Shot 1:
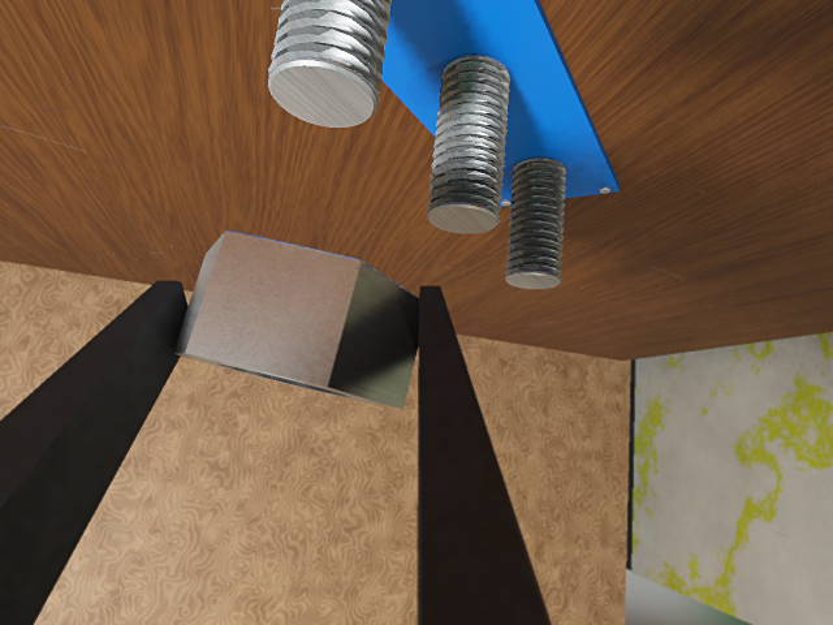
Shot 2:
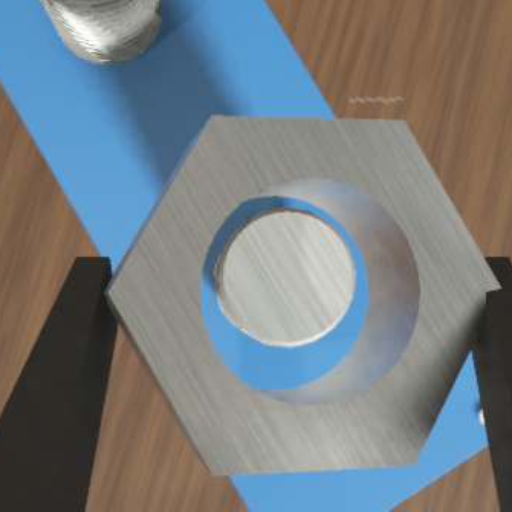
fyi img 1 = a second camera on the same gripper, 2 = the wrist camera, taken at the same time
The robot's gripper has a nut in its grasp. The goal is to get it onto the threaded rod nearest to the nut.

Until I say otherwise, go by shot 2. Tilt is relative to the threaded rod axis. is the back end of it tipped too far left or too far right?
right

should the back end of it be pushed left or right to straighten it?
left

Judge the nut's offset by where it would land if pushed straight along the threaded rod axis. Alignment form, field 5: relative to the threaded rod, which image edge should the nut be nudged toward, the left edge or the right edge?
Right edge

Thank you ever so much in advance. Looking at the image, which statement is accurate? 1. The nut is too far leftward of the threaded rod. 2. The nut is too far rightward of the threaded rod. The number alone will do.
1

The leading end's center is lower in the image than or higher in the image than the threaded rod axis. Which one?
Lower

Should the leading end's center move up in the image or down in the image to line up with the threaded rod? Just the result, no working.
Up

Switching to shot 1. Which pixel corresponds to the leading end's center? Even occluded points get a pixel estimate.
(316, 277)

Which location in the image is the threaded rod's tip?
(322, 99)

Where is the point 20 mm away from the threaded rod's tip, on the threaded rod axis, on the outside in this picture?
(308, 185)

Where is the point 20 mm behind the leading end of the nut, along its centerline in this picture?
(287, 379)

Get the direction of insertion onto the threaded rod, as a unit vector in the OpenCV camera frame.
[0.11, -0.97, 0.21]

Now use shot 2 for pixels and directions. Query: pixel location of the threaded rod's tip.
(288, 276)

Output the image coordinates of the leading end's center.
(276, 291)

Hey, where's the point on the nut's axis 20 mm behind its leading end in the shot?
(312, 290)

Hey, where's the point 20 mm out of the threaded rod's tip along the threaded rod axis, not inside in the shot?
(299, 273)

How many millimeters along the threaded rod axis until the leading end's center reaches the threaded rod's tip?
40 mm

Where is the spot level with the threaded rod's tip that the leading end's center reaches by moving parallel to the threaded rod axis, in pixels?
(258, 293)

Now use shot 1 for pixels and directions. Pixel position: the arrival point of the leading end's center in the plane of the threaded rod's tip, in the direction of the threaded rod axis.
(344, 93)

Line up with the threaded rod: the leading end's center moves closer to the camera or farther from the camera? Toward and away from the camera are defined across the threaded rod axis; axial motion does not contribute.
Farther

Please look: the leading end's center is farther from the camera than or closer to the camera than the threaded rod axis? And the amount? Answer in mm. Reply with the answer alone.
Closer, 4 mm
